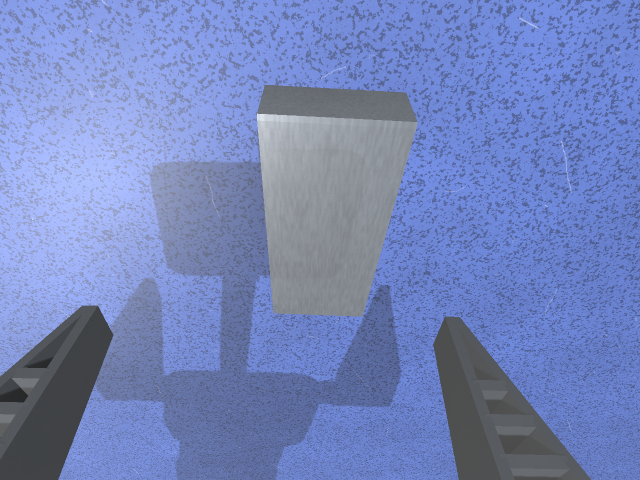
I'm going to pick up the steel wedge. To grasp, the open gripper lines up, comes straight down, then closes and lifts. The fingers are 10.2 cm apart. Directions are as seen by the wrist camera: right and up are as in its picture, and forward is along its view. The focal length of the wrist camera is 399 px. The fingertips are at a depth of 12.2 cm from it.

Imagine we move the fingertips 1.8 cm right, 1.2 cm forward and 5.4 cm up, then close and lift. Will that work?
Yes.

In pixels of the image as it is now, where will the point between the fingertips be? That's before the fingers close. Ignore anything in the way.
(330, 159)
